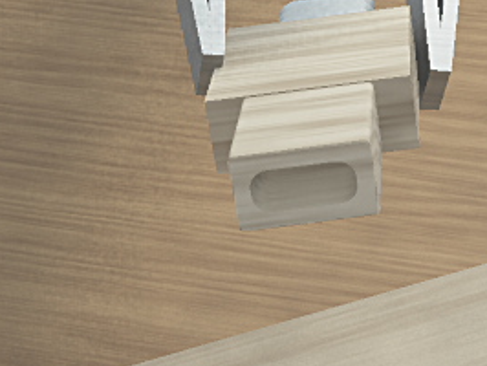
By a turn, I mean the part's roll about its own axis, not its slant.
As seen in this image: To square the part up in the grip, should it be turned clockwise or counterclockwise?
Clockwise

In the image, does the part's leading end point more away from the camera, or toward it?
Toward
